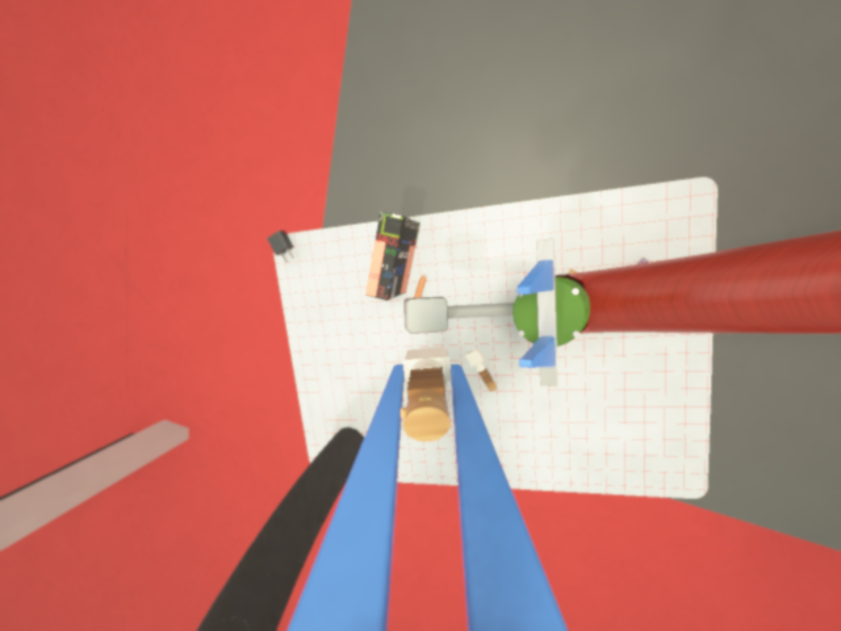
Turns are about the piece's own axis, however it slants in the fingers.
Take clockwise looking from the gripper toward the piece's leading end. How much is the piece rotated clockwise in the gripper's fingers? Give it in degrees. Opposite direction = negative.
-4.6
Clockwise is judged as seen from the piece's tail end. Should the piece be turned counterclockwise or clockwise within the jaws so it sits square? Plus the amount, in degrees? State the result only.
4.6° clockwise
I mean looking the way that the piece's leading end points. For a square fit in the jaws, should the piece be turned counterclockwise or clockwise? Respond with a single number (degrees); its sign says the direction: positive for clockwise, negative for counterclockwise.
4.6
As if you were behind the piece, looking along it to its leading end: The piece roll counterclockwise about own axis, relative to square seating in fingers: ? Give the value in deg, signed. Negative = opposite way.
4.6
